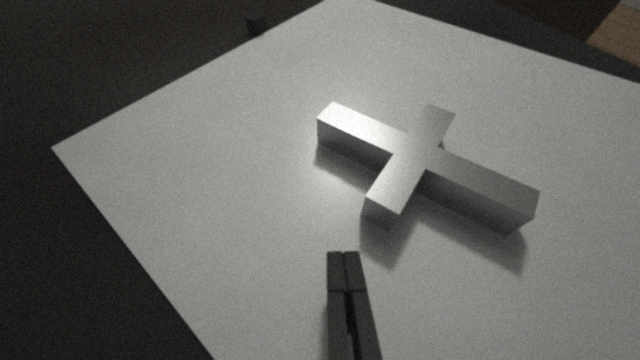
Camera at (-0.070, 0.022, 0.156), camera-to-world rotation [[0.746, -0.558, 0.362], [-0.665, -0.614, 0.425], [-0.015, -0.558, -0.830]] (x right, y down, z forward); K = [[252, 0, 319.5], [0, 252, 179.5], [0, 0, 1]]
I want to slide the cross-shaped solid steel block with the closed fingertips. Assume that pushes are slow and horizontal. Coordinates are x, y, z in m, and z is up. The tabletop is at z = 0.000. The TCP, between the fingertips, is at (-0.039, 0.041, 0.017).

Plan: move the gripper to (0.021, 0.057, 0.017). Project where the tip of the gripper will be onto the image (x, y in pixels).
(391, 188)

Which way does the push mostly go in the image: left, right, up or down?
up

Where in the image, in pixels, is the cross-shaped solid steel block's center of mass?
(410, 162)

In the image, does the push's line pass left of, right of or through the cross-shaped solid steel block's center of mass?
Through it

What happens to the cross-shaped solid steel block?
It slides along with almost no turn.

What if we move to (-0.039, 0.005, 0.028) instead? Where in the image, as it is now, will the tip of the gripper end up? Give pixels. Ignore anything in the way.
(402, 328)
